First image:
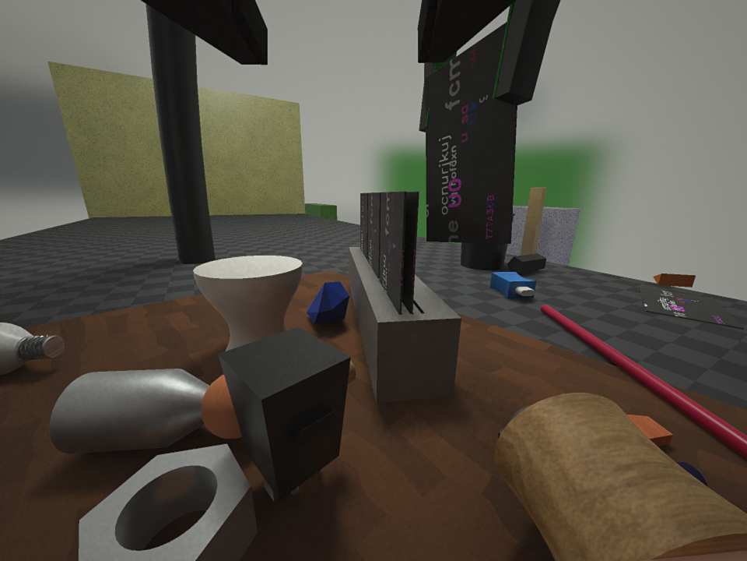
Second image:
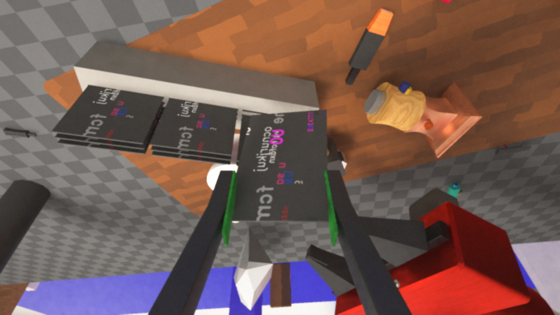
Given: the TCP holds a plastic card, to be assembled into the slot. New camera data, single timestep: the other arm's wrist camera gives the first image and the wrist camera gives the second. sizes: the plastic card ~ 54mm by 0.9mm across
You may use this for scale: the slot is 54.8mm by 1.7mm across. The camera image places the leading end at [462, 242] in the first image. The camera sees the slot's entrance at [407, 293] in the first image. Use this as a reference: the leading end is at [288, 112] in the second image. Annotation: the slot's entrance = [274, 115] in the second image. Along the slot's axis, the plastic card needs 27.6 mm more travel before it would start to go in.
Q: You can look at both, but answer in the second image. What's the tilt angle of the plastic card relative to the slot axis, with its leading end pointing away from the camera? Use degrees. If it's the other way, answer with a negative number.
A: 0

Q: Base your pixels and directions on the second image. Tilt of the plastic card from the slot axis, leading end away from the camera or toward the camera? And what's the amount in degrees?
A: 0°

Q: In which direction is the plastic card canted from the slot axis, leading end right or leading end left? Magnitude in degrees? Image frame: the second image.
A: Right, 7°

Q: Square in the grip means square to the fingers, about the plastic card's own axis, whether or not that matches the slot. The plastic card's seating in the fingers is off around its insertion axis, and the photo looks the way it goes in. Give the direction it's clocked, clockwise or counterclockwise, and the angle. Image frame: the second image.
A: counterclockwise, 10°

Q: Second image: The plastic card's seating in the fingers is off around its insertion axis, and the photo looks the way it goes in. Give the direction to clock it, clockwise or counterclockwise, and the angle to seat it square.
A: clockwise, 10°

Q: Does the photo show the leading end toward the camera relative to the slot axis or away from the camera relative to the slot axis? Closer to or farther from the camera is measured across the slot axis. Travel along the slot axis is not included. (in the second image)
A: Toward

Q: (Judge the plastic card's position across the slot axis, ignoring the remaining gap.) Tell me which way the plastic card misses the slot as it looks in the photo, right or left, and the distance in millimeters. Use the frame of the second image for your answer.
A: Right, 10.2 millimeters

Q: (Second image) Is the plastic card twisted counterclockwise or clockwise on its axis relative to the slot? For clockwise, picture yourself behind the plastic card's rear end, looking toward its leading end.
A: Counterclockwise

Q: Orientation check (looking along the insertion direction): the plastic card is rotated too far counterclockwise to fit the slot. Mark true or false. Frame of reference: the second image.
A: True
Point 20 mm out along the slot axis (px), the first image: [409, 256]
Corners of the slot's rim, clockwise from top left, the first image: [395, 280], [397, 279], [424, 312], [420, 313]
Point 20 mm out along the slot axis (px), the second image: [275, 131]
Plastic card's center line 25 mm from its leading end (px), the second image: [284, 137]
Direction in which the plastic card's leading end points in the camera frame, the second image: [0.10, -0.74, 0.66]
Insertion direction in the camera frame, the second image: [-0.02, -0.74, 0.67]
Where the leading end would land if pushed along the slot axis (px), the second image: [286, 90]
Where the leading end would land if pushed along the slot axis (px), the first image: [457, 294]
